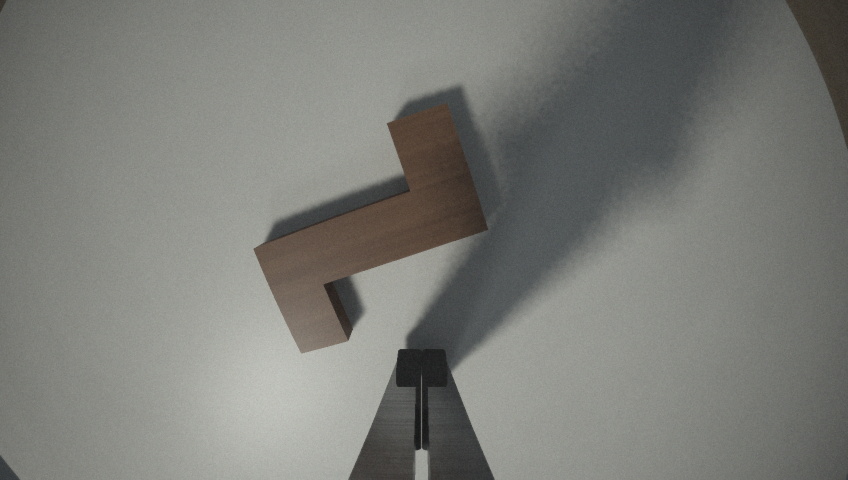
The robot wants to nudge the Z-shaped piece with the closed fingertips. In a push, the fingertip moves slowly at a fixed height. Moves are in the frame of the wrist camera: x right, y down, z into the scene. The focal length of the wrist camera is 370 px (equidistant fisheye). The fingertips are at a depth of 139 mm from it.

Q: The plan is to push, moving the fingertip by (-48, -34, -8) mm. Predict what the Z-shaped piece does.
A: It slides, and turns clockwise by about 30° (seen from above).
